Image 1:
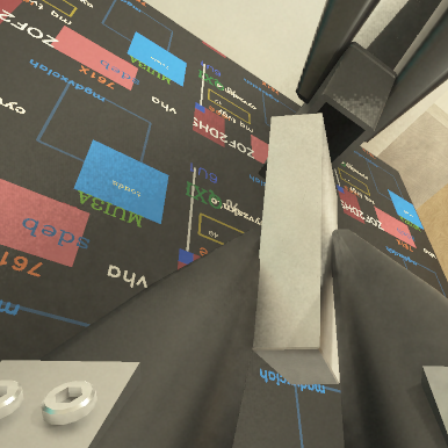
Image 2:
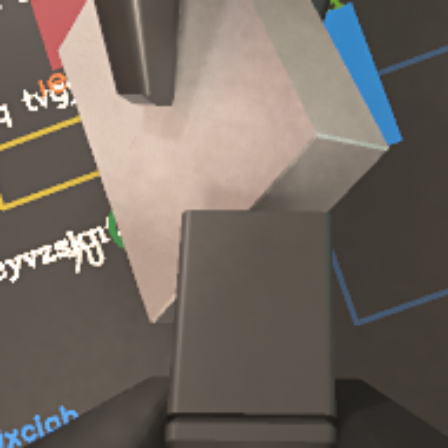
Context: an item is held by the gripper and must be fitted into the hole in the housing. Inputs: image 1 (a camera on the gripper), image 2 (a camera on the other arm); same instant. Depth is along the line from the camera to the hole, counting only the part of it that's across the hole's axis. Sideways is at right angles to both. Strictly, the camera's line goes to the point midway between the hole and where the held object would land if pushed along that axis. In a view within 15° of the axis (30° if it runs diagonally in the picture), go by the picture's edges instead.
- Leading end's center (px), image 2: (262, 242)
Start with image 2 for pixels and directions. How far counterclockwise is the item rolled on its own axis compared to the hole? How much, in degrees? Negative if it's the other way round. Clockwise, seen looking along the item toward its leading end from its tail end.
+36
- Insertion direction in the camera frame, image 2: [-0.01, 0.87, -0.49]
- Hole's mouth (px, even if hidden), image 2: (258, 304)
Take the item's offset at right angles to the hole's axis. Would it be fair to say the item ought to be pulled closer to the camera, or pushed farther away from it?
pushed
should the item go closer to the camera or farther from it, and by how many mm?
farther from the camera, 7 mm
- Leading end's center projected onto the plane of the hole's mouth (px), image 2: (261, 286)
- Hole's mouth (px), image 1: (309, 154)
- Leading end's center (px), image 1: (308, 161)
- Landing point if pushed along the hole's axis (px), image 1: (316, 145)
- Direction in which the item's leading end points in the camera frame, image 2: [0.35, 0.82, -0.45]
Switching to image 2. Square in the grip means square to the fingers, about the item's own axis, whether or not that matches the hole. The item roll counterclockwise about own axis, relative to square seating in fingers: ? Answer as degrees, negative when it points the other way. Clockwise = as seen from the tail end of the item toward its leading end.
+8
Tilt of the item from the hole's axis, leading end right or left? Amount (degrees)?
21° right
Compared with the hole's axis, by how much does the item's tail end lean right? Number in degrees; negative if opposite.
-21
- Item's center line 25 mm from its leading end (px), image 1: (306, 219)
